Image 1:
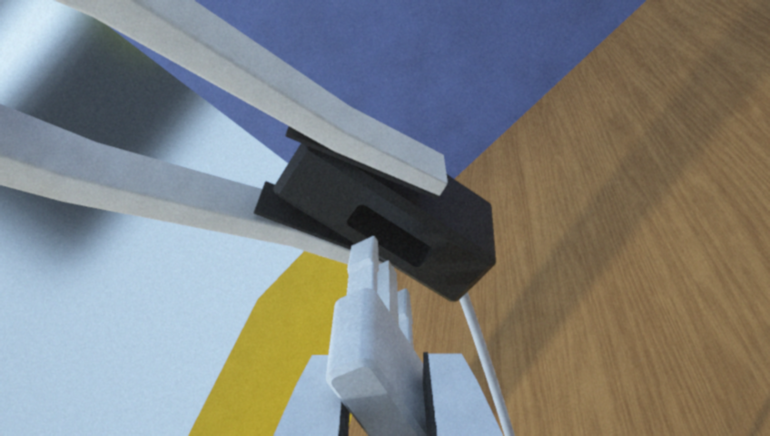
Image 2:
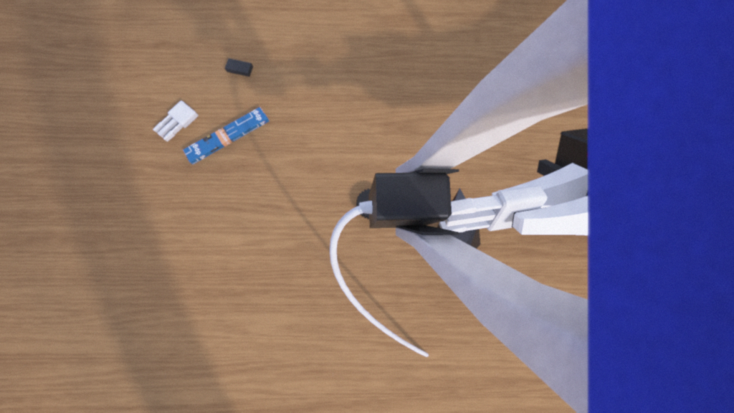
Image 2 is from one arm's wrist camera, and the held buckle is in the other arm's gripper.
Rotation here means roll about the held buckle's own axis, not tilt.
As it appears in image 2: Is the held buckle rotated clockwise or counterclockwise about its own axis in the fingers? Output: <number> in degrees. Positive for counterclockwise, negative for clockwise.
-27

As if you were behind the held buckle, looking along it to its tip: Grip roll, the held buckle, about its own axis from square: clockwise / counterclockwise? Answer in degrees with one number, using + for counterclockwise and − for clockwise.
27

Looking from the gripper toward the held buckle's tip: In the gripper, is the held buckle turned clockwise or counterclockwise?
Counterclockwise

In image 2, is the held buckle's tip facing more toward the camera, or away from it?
Toward

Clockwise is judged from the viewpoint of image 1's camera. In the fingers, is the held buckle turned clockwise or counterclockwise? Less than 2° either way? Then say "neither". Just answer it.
Counterclockwise
